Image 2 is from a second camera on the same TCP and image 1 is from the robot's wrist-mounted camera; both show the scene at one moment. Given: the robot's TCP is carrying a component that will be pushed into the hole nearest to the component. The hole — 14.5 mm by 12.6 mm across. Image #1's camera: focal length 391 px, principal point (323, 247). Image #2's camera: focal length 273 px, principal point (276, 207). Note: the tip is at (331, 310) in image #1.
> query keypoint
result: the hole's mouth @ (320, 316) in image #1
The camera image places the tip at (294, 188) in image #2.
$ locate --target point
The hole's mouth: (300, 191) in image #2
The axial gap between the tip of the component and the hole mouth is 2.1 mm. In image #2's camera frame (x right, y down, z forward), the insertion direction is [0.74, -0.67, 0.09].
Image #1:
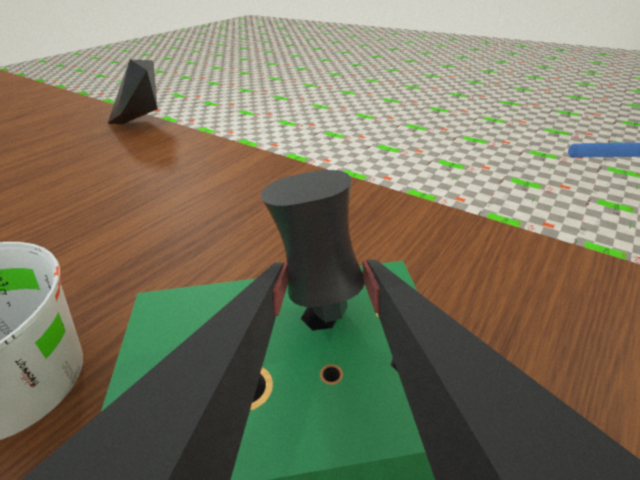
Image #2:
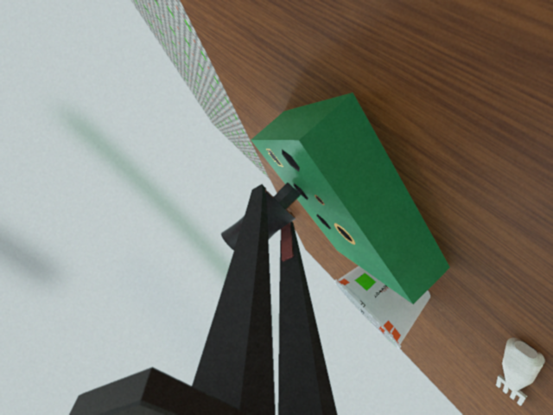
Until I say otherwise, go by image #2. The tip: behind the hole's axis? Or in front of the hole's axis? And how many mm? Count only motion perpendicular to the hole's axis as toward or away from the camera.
in front, 1.7 mm
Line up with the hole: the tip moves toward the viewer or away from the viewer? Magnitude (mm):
away, 1.7 mm
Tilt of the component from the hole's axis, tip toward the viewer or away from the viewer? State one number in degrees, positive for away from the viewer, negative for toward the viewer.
-9
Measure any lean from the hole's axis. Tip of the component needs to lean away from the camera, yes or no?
Yes
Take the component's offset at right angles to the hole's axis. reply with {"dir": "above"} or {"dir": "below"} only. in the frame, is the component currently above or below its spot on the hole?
{"dir": "above"}
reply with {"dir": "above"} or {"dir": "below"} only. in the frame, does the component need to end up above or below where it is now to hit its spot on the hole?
{"dir": "below"}
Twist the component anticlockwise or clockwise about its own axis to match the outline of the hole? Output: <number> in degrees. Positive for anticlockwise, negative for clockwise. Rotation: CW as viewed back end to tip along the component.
1
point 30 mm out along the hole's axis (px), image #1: (317, 258)
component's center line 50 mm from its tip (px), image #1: (308, 197)
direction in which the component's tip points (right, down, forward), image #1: [0.16, 0.83, 0.54]
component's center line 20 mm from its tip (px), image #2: (273, 210)
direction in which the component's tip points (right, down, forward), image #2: [0.69, -0.72, -0.06]
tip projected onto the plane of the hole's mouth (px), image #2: (296, 186)
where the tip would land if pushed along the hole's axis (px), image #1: (331, 314)
